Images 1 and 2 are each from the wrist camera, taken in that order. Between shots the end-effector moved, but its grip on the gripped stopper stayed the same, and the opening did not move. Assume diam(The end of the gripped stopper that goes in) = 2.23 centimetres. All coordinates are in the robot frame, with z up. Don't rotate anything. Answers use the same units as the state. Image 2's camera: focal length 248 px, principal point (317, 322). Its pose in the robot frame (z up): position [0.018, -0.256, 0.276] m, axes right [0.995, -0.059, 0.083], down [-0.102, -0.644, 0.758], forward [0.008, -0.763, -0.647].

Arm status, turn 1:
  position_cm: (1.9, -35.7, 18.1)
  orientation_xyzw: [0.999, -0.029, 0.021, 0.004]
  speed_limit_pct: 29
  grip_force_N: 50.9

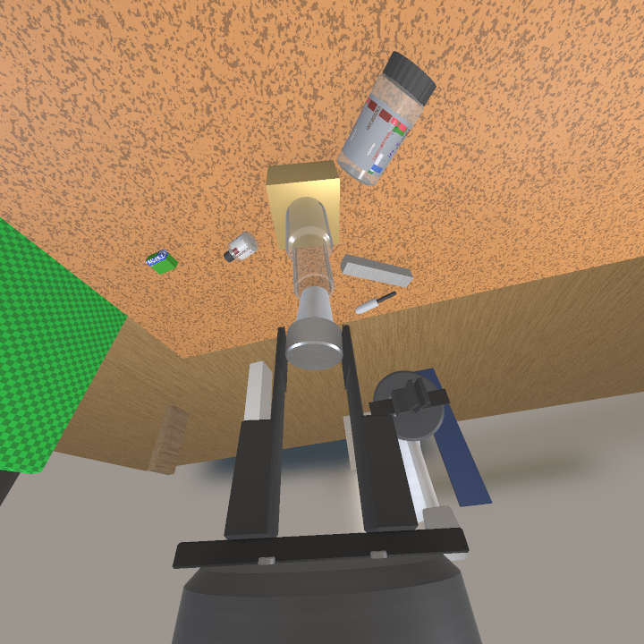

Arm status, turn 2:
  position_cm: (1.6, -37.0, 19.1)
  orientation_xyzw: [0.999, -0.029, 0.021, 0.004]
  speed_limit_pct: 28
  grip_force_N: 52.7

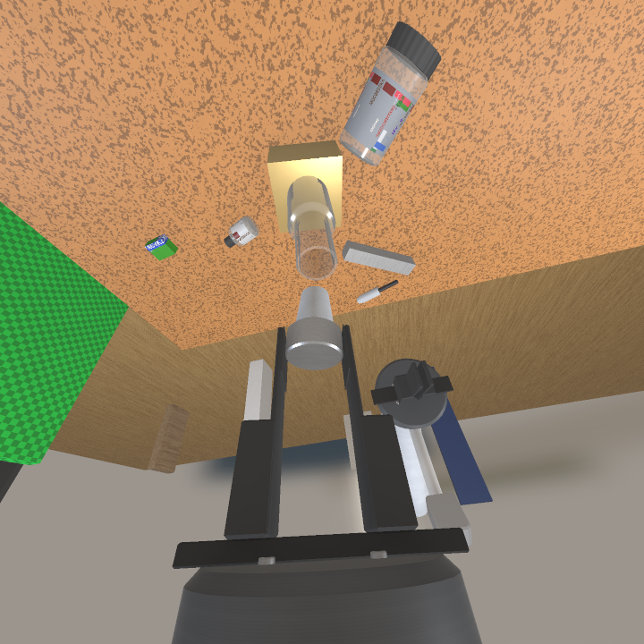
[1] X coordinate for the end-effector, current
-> 1.6 cm
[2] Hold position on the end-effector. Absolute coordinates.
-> (1.6, -37.0, 19.1)
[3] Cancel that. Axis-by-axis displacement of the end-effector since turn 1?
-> (-0.3, -1.3, 1.0)
